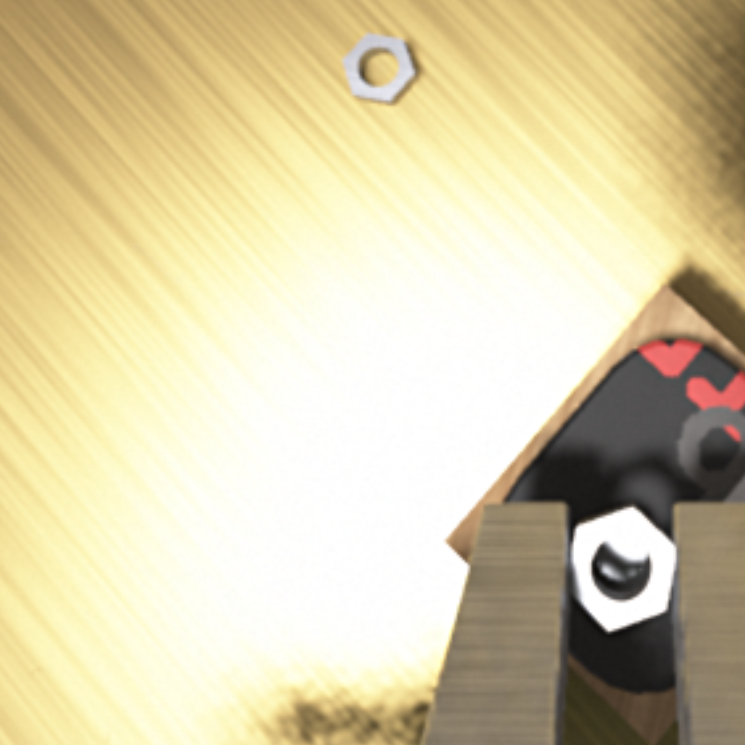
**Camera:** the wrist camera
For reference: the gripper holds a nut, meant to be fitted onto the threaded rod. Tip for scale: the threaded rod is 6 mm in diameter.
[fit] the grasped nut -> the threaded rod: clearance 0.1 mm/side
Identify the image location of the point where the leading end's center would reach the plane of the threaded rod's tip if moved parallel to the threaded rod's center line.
(621, 543)
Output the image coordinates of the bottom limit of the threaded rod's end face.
(621, 580)
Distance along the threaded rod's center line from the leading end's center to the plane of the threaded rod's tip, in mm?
Can't tell exactly when looking along the axis: roughly 4 to 20 mm. A side view would settle it.
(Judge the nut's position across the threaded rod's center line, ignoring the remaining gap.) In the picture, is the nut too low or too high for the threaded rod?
It's too high in the picture.
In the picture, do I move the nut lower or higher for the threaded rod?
Move it lower in the picture.
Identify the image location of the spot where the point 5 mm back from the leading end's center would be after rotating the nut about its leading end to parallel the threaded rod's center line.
(621, 568)
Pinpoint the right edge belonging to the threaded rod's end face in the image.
(648, 551)
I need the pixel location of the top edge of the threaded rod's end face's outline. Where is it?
(621, 522)
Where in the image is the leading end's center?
(621, 559)
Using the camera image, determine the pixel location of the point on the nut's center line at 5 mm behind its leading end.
(621, 568)
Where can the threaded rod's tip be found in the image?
(621, 551)
